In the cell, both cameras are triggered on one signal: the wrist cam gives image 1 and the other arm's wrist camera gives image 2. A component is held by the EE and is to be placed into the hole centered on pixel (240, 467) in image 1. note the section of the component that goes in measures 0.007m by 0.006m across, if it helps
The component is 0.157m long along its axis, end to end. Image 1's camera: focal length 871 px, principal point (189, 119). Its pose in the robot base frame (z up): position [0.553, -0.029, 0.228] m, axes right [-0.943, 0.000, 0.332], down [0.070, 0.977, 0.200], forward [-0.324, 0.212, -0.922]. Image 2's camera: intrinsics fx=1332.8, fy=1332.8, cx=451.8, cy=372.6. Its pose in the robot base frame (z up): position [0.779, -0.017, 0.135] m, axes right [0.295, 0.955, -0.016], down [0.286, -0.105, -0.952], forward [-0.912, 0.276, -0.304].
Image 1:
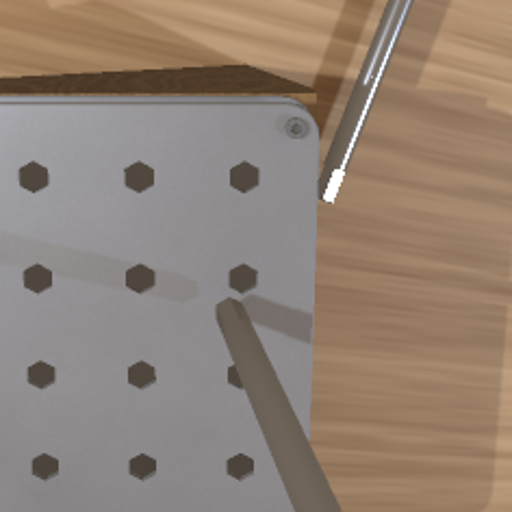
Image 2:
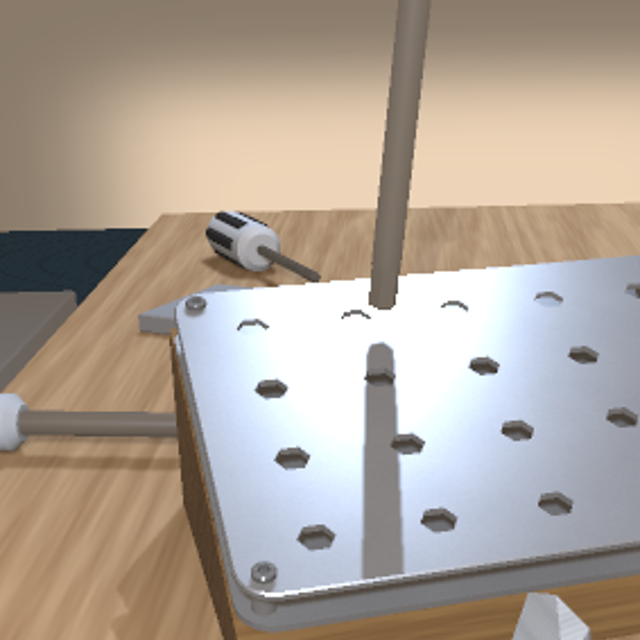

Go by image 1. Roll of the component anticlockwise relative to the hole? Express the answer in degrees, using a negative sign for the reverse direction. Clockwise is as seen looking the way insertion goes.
0.0
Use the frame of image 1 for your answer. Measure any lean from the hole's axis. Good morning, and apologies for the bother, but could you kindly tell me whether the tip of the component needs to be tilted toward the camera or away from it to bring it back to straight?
Away
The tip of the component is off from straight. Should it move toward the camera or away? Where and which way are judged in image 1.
away
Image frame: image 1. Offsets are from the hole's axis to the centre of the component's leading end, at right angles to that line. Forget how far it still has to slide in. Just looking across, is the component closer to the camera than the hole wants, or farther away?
closer
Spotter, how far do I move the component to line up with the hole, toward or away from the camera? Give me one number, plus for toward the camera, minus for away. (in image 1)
-44 mm
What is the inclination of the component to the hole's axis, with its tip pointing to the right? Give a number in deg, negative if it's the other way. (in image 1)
-9.9
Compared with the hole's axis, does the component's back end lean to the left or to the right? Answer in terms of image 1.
right
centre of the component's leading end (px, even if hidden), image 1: (228, 309)
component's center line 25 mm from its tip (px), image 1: (256, 371)
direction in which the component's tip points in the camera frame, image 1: [-0.18, -0.30, 0.94]
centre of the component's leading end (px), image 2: (381, 305)
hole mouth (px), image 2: (548, 299)
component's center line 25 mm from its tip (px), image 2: (392, 204)
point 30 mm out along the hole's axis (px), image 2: (564, 193)
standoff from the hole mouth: 5 mm
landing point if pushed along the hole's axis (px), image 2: (380, 324)
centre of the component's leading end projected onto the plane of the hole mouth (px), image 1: (227, 299)
